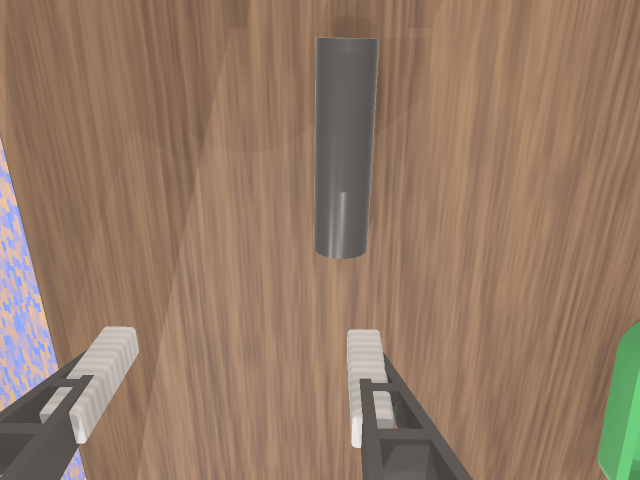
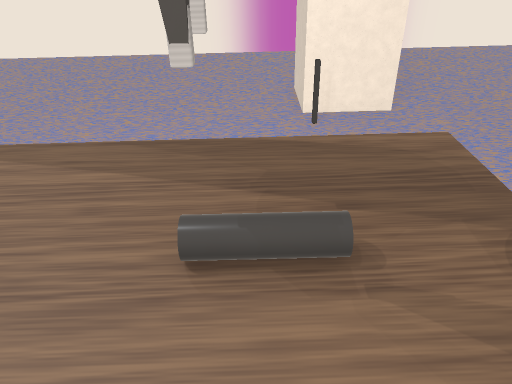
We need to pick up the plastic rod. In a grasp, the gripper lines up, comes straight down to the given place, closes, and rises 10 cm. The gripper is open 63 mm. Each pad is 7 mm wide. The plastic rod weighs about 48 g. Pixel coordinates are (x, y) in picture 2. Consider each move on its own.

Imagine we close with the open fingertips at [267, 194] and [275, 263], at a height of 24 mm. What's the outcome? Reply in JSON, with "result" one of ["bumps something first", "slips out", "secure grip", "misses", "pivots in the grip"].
{"result": "slips out"}

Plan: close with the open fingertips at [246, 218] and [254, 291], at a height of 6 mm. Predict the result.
It's held firmly, and lifts cleanly.

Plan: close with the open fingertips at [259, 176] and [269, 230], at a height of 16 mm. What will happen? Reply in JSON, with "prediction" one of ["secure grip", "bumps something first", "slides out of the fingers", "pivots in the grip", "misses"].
{"prediction": "bumps something first"}

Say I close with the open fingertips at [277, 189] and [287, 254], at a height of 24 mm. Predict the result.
It slips out of the fingers as they lift.

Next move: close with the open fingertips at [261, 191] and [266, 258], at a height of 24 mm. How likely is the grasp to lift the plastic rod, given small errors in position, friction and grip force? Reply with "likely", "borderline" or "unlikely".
unlikely

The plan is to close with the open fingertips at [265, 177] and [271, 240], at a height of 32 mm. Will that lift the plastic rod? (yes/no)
no

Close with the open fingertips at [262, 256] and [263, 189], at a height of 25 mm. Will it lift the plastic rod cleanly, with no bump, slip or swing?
No

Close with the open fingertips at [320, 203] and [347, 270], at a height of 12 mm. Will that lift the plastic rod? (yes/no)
yes

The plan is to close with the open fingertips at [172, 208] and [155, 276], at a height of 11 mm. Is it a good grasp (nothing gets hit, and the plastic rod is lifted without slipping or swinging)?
No.

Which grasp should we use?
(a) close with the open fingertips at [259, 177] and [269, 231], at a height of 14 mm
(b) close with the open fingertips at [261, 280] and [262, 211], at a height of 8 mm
(b)
